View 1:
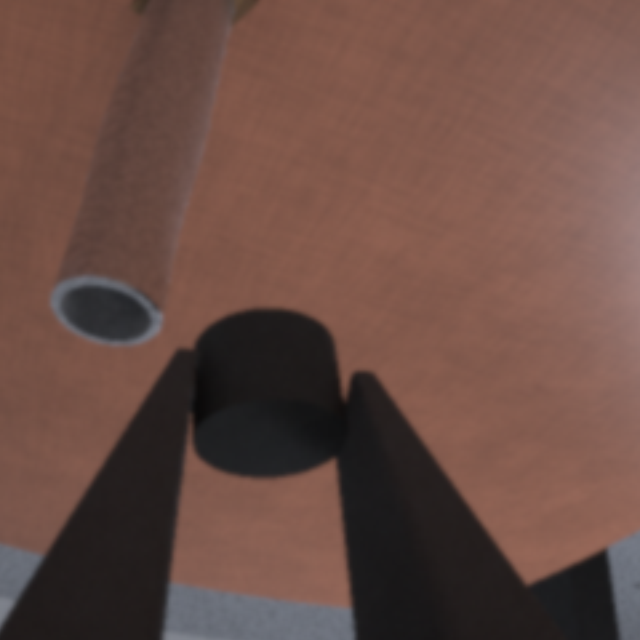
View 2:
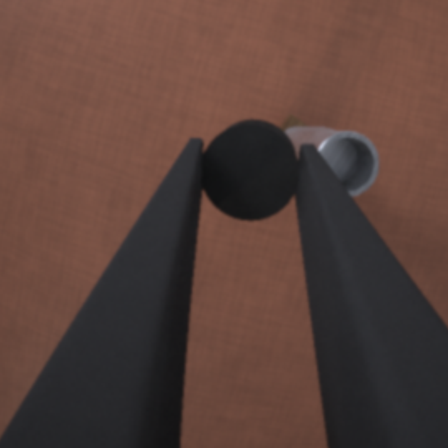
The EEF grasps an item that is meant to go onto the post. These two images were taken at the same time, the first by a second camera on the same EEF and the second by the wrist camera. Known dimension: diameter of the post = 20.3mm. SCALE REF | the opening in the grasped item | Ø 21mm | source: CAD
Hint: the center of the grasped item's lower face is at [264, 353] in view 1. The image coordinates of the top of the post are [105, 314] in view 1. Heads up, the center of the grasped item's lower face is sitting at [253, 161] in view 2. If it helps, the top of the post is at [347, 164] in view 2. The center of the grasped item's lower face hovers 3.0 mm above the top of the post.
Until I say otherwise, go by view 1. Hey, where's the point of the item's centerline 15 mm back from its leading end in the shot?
[269, 426]

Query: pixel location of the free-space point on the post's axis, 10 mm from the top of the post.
[93, 362]

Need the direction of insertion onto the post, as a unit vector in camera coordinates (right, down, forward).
[0.02, -0.72, 0.69]

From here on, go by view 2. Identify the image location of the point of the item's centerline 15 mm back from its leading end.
[249, 171]

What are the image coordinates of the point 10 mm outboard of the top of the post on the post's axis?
[356, 167]

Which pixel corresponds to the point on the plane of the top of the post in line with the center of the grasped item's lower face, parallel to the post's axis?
[253, 161]

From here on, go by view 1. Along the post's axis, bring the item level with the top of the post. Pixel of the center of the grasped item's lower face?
[265, 338]

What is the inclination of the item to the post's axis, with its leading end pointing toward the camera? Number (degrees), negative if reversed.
-5.9

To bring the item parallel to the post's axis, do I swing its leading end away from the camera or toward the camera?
toward

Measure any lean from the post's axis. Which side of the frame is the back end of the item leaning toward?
Right

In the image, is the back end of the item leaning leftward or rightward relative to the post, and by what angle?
Rightward, 6.1°

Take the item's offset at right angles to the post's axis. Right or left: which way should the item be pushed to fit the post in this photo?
It should be pushed to the left.

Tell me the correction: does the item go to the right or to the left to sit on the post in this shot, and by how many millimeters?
To the left, 28.4 millimeters

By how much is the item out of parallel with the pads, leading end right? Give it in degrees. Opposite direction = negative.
-6.2
